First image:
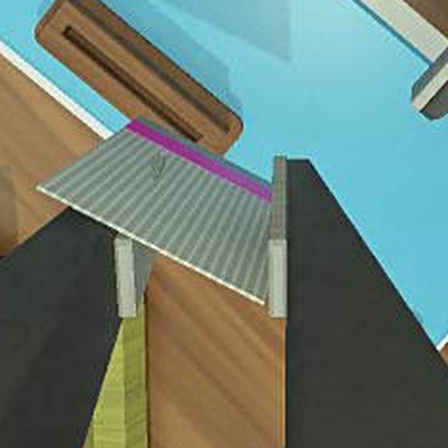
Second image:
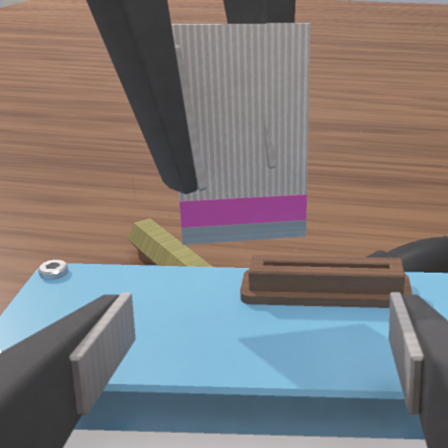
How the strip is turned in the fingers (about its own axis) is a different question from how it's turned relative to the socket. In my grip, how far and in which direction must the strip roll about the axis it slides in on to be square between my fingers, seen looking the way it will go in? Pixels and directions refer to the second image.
27° counterclockwise
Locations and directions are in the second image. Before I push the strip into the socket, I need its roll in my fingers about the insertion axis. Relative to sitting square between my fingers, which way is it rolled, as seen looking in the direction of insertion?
Clockwise
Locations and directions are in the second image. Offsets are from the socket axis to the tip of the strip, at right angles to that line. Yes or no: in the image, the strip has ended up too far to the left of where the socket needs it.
Yes
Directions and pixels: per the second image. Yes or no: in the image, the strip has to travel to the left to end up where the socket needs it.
No
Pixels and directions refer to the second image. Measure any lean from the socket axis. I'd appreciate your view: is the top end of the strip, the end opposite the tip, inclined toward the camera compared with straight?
No
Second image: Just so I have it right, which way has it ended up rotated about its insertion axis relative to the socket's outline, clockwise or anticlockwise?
Anticlockwise
